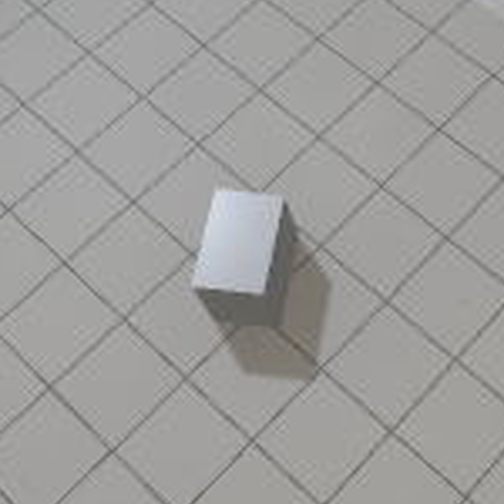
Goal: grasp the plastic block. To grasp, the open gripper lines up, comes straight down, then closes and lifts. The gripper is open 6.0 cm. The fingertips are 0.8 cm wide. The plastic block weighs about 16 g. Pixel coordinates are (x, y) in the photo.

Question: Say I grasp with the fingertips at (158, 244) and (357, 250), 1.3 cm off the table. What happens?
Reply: It's held firmly, and lifts cleanly.
